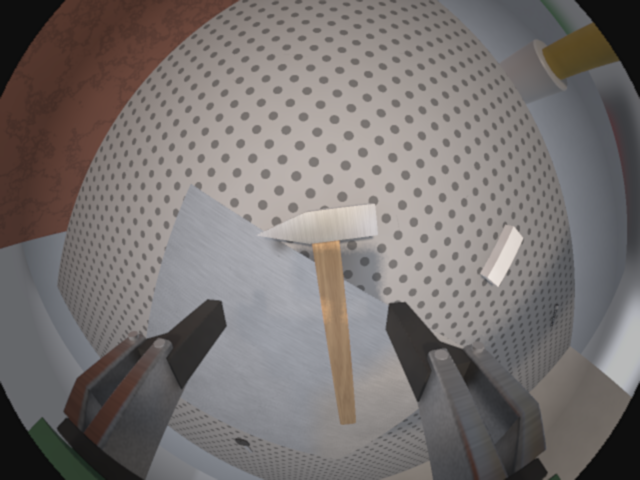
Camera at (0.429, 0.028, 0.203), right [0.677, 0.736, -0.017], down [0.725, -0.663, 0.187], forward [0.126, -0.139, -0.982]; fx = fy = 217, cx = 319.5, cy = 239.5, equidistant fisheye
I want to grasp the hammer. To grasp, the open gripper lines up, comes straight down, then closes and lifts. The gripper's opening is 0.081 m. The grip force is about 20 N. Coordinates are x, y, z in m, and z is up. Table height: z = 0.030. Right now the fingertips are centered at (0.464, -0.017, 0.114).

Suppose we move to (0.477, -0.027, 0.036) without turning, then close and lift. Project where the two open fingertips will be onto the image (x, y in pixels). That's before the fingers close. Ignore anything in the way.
(266, 287) and (361, 287)

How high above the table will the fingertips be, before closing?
0.006 m

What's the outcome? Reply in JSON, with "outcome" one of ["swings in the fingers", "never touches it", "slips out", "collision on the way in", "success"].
{"outcome": "success"}

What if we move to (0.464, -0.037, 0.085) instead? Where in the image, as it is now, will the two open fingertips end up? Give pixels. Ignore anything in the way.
(225, 308) and (348, 312)

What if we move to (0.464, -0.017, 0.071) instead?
(250, 283) and (370, 284)
